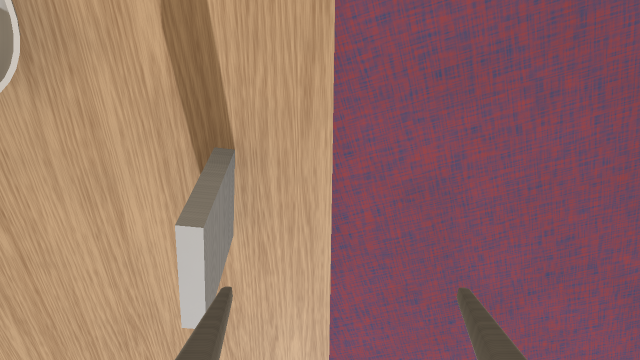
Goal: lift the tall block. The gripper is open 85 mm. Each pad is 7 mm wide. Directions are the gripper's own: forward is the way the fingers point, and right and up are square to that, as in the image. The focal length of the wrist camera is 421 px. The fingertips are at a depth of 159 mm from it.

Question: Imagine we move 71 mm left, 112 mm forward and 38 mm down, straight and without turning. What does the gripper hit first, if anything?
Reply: The tall block
